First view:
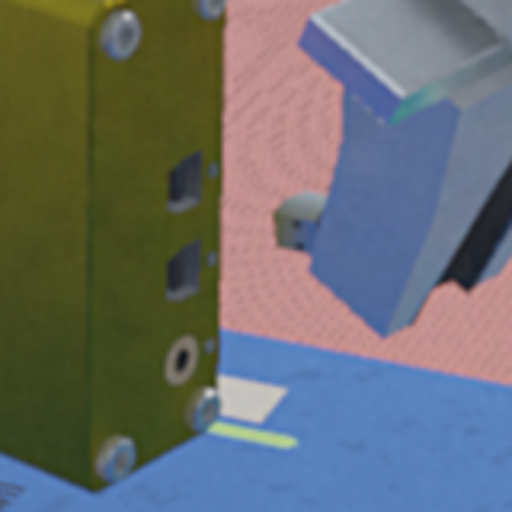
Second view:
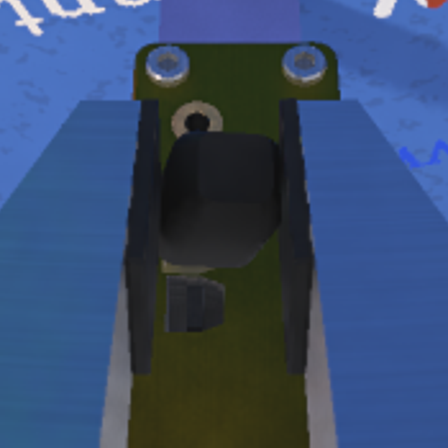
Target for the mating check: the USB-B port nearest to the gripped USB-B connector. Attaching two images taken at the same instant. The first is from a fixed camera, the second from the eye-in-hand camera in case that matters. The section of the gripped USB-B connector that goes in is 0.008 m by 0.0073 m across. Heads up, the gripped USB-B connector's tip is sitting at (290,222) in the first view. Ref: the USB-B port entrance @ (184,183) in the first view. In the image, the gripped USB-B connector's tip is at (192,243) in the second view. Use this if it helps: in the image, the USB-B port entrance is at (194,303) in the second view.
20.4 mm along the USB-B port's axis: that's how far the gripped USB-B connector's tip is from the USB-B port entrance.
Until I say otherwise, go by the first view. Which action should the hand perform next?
Tilt the gripped USB-B connector's back end 5 deg toward the bottom of the picture and 13 deg away from the viewer, pivoting on its tip. Then guide it straight in.
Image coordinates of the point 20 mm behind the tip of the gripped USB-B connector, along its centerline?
(383,243)
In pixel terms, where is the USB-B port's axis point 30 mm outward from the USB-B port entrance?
(341,239)
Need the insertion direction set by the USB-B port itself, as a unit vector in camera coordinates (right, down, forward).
[-0.76, -0.20, 0.62]
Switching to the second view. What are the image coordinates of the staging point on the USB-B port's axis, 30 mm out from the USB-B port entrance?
(190,212)
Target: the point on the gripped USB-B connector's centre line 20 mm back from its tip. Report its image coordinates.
(215,203)
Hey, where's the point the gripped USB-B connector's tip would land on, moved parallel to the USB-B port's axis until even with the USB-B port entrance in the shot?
(194,302)
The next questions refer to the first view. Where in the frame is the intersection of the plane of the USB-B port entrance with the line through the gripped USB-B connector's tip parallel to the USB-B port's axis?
(184,185)
